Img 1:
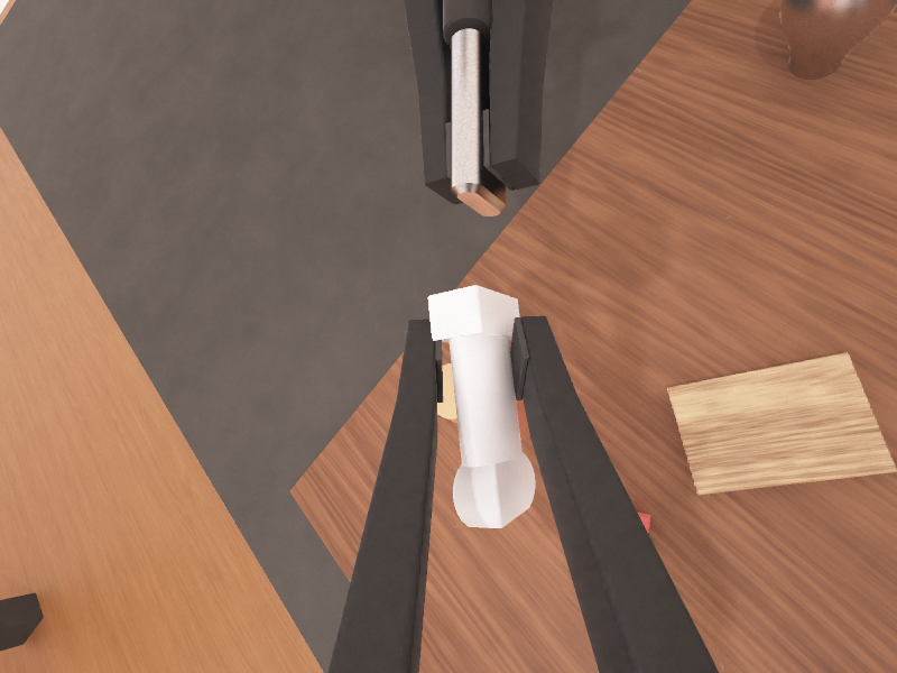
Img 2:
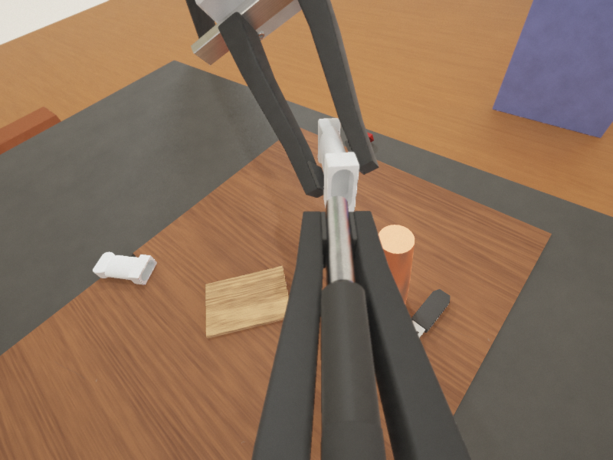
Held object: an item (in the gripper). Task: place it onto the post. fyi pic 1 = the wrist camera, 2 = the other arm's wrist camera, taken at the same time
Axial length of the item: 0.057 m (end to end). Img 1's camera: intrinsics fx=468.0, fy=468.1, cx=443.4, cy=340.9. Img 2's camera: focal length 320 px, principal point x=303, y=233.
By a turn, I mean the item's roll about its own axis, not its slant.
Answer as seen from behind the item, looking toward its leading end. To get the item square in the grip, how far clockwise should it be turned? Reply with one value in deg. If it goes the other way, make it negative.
31

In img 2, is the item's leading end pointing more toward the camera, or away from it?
Toward
